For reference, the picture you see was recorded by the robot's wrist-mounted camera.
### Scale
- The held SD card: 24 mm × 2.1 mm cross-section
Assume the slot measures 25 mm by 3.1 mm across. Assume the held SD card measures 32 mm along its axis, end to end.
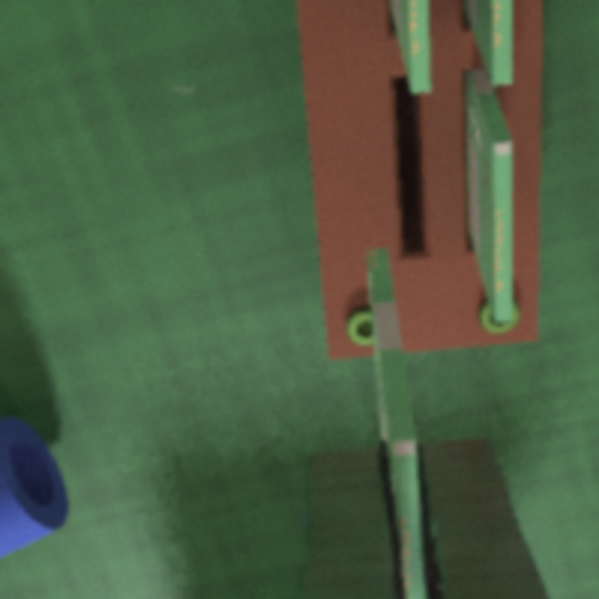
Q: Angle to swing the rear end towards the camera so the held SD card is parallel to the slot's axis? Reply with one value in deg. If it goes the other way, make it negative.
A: 0
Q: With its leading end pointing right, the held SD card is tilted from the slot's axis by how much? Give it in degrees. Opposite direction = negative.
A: 1
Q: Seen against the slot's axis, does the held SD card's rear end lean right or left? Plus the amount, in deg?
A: 1 deg left
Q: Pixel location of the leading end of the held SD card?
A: [383, 346]
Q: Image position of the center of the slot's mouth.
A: [411, 169]
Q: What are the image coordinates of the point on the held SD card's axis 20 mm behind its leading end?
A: [399, 463]
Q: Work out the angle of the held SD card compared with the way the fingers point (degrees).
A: 0
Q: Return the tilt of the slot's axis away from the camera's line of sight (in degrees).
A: 27
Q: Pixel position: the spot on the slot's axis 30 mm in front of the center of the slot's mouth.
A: [437, 290]
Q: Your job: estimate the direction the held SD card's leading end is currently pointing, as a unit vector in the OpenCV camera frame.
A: [-0.03, -0.59, 0.81]
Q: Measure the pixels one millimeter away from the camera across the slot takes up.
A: 7.1
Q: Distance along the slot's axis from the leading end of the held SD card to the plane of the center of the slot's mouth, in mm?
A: 40.0 mm
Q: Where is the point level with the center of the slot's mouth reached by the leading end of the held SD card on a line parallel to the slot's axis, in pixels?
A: [357, 176]
